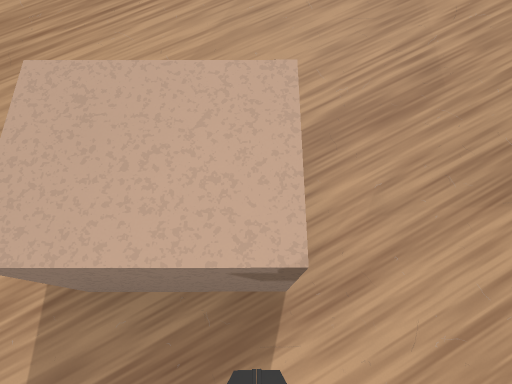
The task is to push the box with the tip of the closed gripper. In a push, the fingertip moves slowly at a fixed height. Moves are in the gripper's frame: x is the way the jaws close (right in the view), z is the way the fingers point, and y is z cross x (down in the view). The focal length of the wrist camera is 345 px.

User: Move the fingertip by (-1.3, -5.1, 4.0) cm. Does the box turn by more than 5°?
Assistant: Yes
